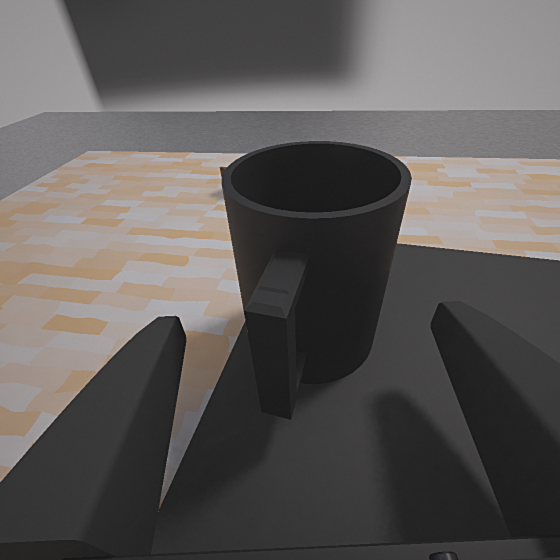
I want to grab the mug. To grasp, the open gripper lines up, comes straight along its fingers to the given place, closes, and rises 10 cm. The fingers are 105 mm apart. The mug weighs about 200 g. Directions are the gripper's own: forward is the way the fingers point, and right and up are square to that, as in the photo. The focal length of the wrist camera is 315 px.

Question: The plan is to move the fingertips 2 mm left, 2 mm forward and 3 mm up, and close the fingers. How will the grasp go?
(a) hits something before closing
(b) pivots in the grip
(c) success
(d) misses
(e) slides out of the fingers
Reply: c

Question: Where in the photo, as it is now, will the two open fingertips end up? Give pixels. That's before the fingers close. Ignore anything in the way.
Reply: [178, 318] and [430, 305]

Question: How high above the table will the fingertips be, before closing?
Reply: 43 mm
